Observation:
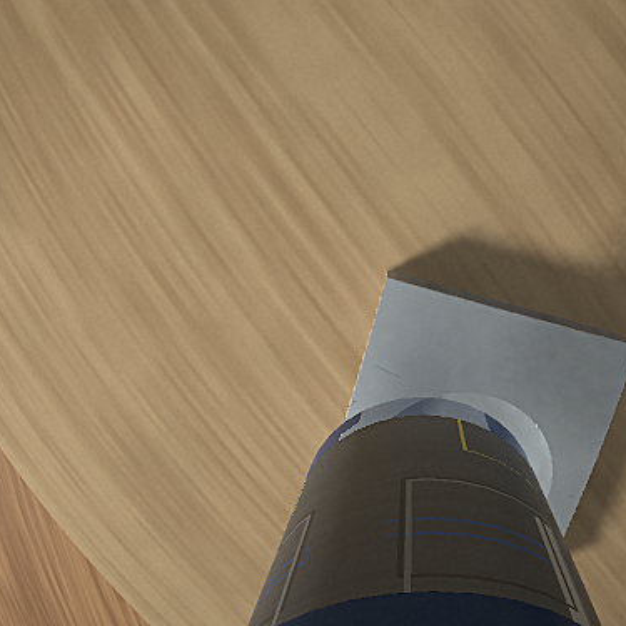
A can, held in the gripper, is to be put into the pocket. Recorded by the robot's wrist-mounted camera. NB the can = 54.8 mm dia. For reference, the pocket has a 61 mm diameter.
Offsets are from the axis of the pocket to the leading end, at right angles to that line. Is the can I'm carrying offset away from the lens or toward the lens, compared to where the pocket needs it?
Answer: It's offset toward the lens.
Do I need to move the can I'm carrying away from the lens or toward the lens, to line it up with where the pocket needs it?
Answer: I need to move it away from the lens.
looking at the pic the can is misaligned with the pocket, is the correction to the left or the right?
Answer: to the right
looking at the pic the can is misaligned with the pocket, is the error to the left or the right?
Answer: to the left
